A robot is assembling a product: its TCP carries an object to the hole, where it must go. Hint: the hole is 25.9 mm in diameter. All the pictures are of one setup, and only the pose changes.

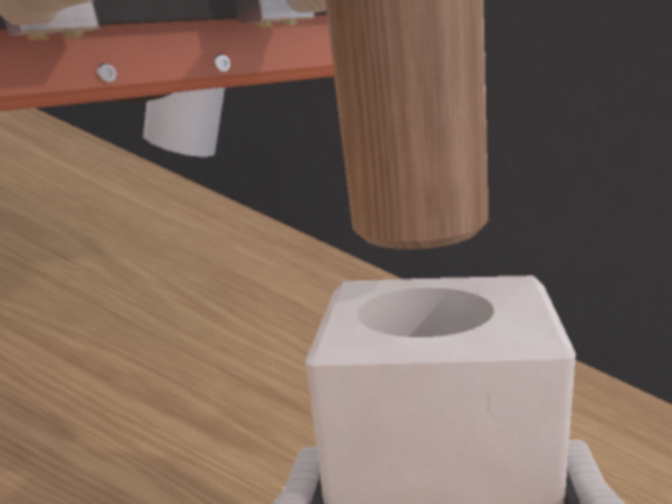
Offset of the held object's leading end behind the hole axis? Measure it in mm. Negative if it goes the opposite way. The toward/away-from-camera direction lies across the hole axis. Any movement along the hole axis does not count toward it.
+7.9

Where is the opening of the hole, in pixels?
[425, 310]

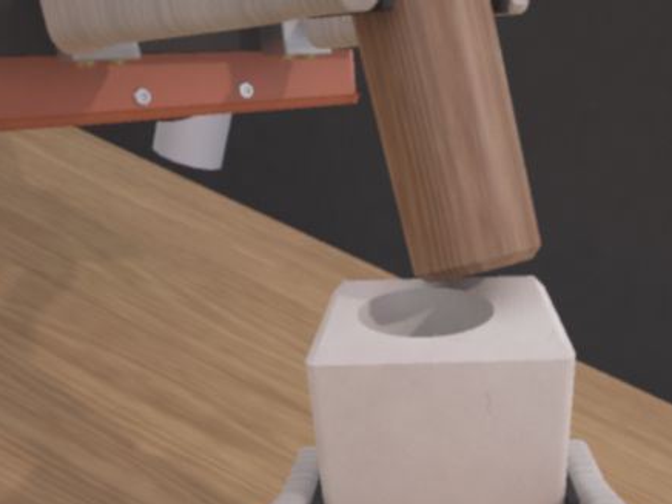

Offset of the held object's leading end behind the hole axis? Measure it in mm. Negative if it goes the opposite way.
+10.1

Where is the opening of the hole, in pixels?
[425, 310]

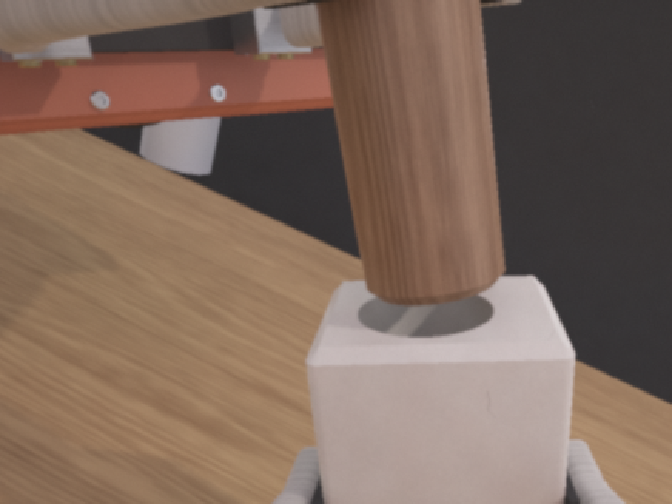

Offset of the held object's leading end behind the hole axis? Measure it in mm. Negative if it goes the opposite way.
-0.5

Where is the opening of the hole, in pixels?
[425, 310]

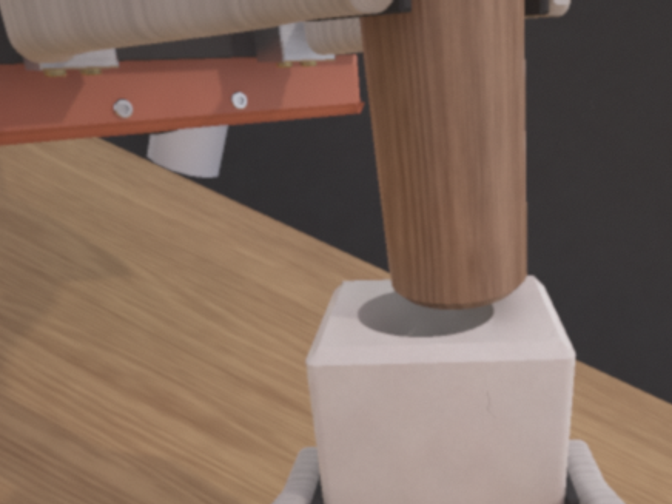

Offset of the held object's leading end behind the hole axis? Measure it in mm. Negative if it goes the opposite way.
+3.0

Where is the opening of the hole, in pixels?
[425, 310]

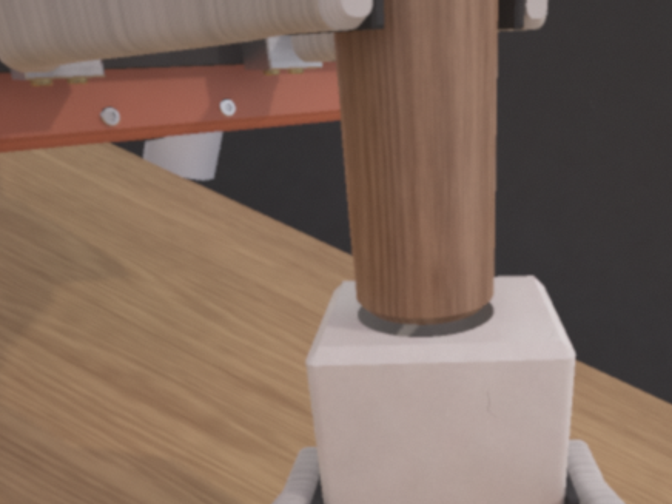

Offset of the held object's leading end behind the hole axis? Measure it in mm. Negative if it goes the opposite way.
0.0

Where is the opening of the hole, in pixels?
[425, 310]

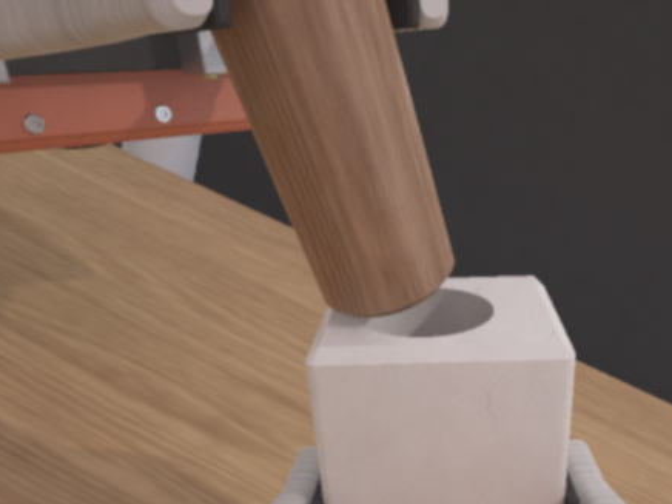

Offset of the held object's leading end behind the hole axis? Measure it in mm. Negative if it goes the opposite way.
+3.5

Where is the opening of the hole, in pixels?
[425, 310]
